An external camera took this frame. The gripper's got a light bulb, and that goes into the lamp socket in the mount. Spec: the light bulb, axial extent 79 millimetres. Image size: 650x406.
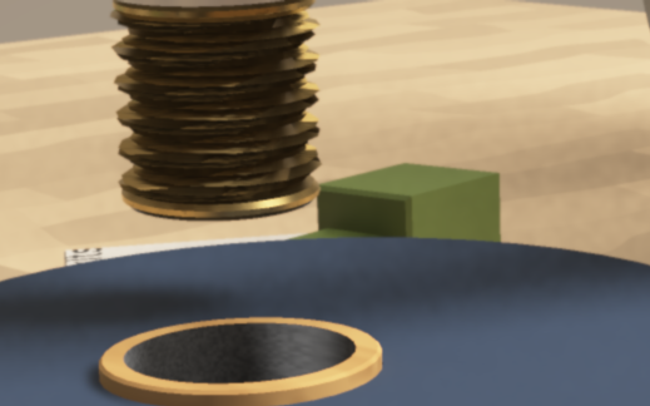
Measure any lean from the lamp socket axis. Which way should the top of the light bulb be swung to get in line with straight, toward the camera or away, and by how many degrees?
Away from the camera, 3°
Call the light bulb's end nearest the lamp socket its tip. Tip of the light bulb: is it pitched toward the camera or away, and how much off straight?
Away, 3°
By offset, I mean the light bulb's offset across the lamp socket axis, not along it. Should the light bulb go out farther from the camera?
No
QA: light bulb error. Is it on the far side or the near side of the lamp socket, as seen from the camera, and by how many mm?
Far side, 29 mm
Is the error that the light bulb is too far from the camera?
Yes
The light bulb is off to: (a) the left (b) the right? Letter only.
a
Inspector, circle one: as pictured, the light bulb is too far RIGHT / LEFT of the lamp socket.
Left
